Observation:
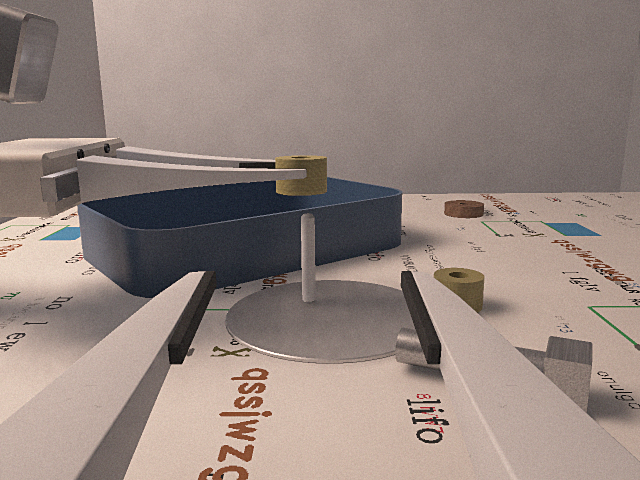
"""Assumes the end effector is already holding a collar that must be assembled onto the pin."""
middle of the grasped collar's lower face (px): [301, 192]
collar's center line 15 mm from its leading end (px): [301, 162]
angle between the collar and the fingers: 90.0 degrees
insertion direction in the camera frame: [0.01, 0.97, 0.25]
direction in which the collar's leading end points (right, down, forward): [0.01, 0.97, 0.22]
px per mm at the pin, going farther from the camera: 0.4
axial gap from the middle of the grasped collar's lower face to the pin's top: 0.011 m
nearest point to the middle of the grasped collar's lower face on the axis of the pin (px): [307, 191]
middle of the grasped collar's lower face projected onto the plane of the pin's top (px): [302, 213]
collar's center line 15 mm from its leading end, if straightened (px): [301, 162]
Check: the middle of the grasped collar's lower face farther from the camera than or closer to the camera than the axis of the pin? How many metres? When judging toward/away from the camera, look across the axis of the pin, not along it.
Hard to tell from this view: probably between 0.004 m closer and 0.007 m farther. I'd look again from closer, or from another side.
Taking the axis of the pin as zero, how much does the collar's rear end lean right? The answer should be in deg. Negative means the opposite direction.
0.1
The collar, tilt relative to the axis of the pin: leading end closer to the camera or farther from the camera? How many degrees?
closer, 1.3 degrees
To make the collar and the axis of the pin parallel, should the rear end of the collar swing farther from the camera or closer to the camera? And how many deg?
closer, 1.3 degrees
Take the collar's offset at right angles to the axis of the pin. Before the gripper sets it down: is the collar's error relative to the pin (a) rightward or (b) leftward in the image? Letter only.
b
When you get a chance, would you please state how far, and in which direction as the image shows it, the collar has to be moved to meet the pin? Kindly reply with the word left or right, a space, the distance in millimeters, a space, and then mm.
right 3 mm
